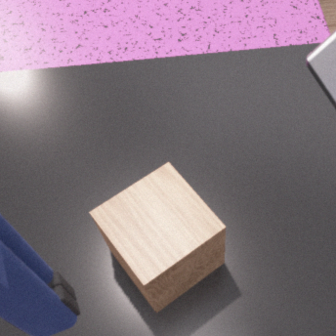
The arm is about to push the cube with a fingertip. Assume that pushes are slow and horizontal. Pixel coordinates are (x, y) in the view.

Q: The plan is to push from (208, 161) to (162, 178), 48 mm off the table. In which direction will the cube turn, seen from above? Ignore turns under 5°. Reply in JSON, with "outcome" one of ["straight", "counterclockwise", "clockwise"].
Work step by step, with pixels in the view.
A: In the view, it goes mostly left.
The center of mass is at (162, 239). Projected to the push's height, it's at (158, 223).
The push's line passes above the center of mass.
Pushing left, above the center of mass, turns it counterclockwise.
Answer: {"outcome": "counterclockwise"}
